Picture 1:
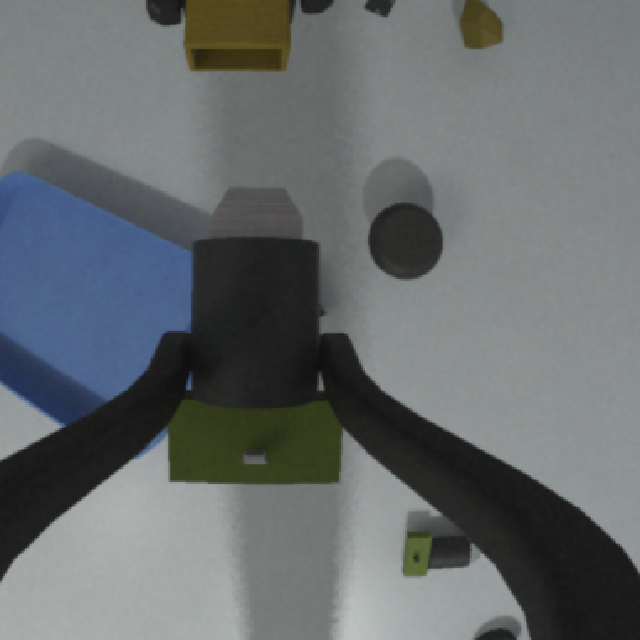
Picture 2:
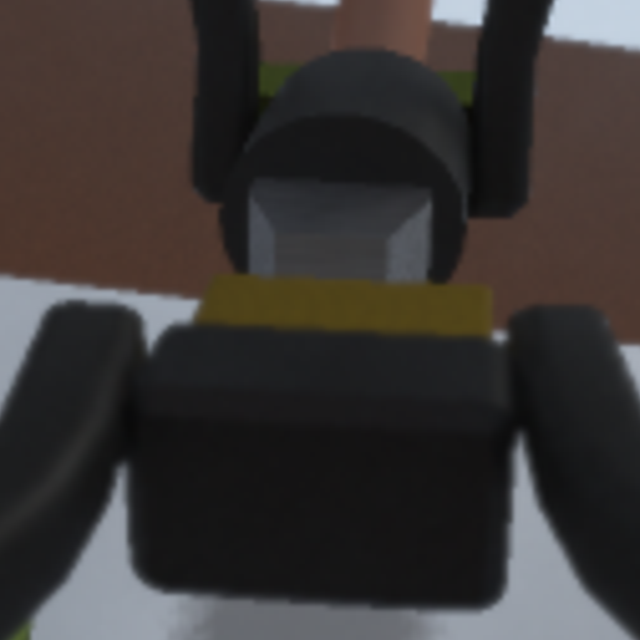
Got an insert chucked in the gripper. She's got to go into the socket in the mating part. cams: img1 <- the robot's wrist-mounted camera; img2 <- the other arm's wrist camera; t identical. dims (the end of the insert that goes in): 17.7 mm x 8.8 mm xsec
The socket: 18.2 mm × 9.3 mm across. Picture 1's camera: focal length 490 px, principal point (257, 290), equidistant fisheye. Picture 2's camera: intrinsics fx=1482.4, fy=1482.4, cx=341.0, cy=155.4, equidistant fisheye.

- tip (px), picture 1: (256, 190)
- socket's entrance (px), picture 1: (237, 58)
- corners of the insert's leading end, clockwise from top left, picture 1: (229, 187), (284, 188), (283, 193), (230, 193)
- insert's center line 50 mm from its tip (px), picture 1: (254, 440)
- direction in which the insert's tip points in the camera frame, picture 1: [0.01, -1.00, 0.01]
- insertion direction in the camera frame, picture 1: [0.01, -1.00, 0.01]
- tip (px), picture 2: (330, 262)
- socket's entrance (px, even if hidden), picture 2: (349, 353)
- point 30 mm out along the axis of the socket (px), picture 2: (379, 222)
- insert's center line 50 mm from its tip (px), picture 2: (372, 121)
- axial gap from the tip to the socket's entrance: 27.6 mm
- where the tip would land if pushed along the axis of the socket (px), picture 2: (292, 390)
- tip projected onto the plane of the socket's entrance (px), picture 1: (257, 66)
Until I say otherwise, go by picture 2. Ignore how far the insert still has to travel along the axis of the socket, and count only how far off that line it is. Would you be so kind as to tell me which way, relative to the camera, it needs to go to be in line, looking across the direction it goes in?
Toward the camera
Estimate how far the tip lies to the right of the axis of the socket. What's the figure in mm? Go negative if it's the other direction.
-3.5
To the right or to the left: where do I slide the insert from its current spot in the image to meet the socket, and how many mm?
To the right, 3.5 mm
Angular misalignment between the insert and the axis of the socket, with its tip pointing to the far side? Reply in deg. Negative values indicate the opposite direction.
0
